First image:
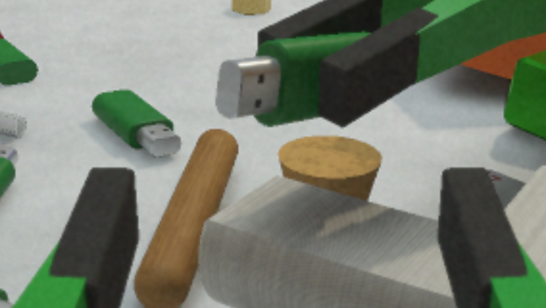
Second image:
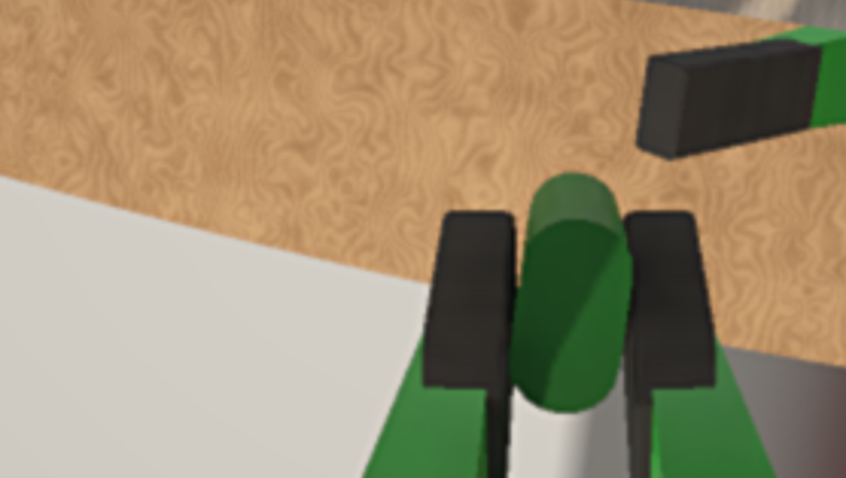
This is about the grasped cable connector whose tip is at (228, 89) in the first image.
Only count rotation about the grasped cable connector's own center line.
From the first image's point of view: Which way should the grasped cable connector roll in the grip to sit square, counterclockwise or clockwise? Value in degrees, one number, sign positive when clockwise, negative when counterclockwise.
+7
